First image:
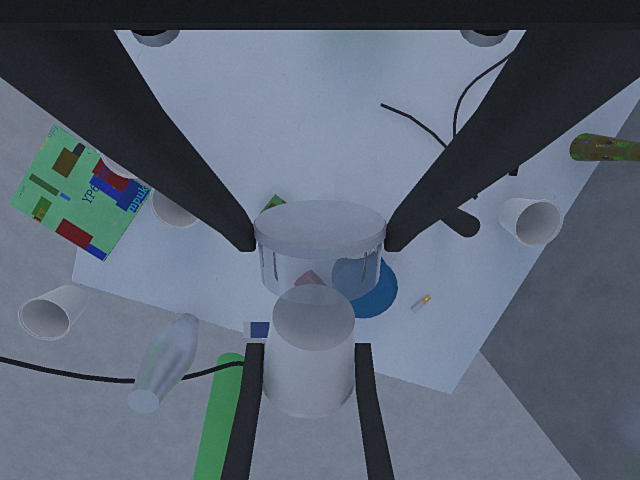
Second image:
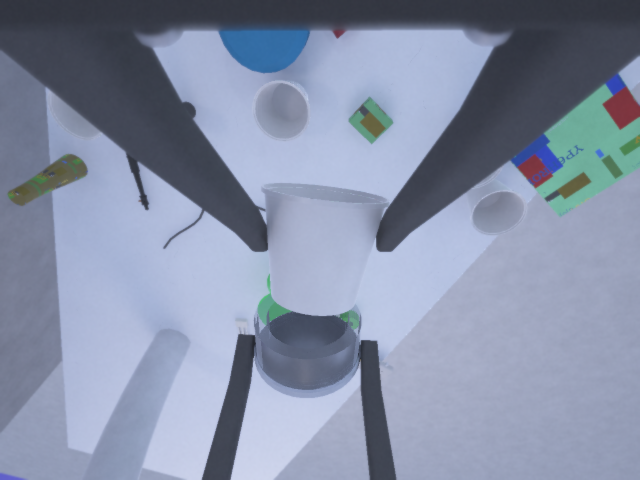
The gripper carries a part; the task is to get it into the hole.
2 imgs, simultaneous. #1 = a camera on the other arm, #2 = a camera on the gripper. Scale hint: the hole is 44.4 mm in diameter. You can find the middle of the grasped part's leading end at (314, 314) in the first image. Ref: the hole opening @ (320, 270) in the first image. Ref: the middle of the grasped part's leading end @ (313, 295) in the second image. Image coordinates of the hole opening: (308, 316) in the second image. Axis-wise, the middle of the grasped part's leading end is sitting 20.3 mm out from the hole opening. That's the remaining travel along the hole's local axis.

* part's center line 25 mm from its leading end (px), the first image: (311, 343)
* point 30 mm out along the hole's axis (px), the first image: (320, 321)
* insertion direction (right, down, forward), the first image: [0.00, -0.91, -0.40]
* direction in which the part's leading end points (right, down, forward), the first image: [0.08, -0.77, -0.63]
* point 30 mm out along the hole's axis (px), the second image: (308, 270)
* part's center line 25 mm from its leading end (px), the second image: (319, 246)
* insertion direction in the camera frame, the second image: [-0.03, 0.87, 0.50]
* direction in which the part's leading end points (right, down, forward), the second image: [-0.11, 0.96, 0.25]
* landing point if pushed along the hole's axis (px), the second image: (312, 326)
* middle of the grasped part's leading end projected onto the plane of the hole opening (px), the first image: (313, 278)
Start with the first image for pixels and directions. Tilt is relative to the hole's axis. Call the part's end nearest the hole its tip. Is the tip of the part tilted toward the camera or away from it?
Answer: toward
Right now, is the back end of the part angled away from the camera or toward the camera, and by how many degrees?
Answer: Away from the camera, 15 degrees
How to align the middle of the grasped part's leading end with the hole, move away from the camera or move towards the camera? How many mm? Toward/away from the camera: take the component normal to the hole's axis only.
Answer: 7 mm away
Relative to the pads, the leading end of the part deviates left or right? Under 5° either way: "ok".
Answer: right
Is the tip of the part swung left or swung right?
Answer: It's swung right.
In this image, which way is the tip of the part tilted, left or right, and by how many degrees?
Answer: Right, 4 degrees
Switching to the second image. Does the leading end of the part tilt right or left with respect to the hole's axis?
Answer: left
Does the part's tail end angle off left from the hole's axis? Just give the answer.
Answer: no
